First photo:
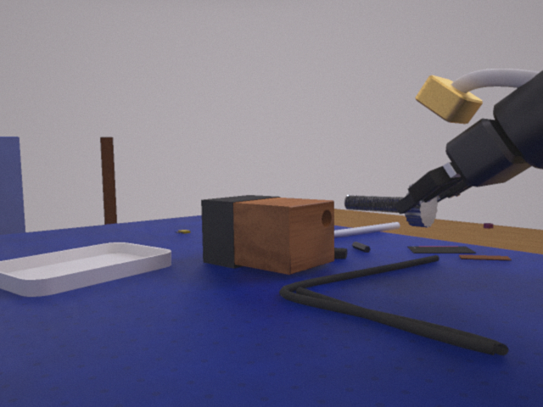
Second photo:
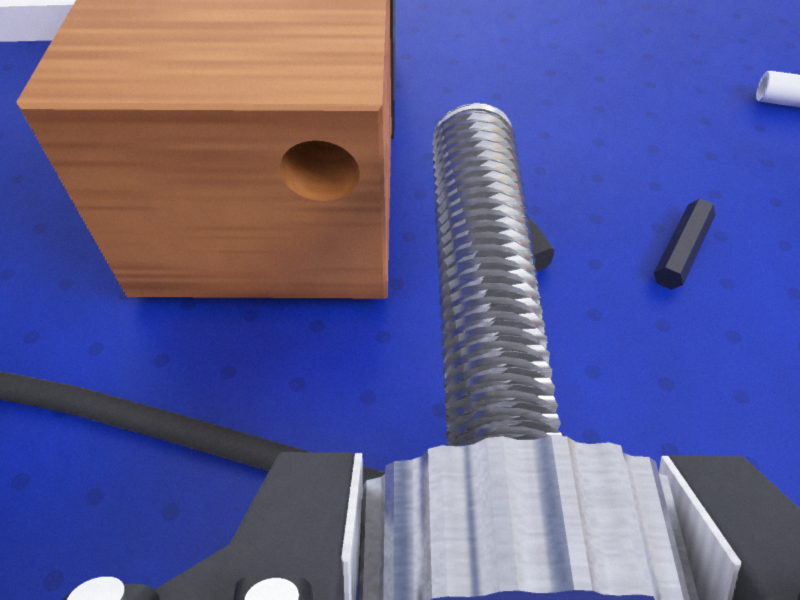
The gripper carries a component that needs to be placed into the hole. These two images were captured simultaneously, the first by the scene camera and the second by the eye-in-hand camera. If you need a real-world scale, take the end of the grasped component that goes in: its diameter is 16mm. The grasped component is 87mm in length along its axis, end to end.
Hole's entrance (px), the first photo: (326,218)
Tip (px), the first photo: (348,202)
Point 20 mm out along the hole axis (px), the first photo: (343,219)
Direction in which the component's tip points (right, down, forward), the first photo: [-0.75, -0.05, 0.66]
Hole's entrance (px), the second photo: (320,172)
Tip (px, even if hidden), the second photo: (472,135)
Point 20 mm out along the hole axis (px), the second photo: (311,241)
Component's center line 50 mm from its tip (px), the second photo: (495,355)
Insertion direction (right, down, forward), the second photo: [0.01, -0.81, 0.59]
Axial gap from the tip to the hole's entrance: 4.6 mm
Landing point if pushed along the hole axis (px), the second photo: (471,120)
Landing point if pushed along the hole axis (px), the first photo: (344,201)
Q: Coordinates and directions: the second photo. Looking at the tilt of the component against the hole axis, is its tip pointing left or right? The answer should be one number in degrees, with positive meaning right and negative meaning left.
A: 0
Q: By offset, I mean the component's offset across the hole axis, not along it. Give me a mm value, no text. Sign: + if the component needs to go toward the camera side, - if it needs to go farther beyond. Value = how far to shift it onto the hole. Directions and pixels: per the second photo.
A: -14.6
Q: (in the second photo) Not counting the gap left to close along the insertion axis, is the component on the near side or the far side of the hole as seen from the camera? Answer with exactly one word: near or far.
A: near
